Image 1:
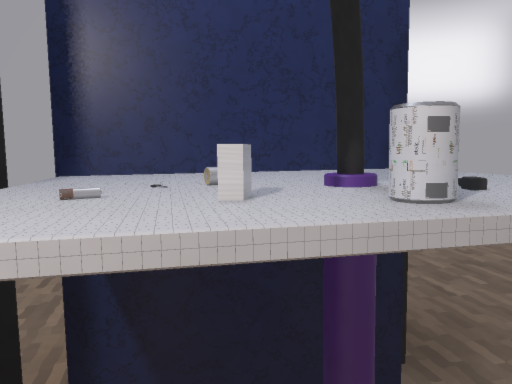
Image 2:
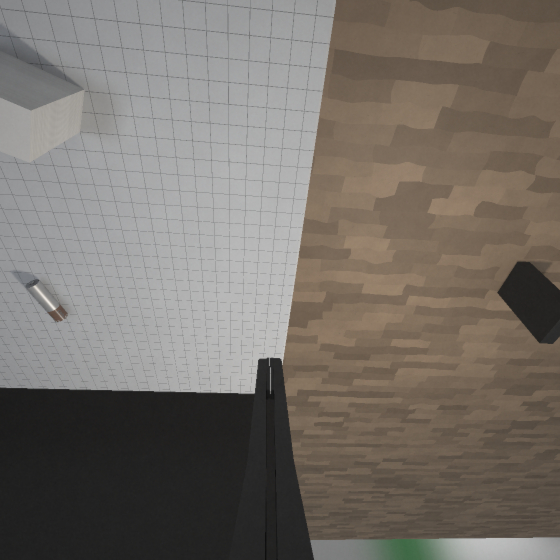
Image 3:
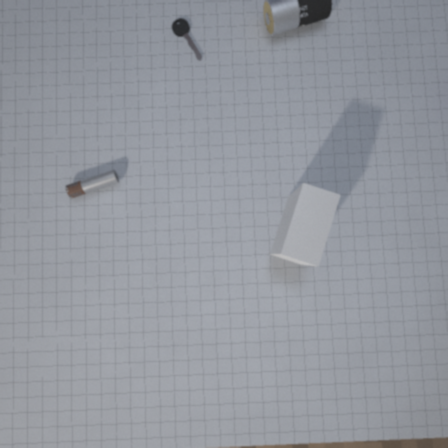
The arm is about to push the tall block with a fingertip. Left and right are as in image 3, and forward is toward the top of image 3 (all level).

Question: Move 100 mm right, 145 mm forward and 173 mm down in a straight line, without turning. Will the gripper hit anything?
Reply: No.
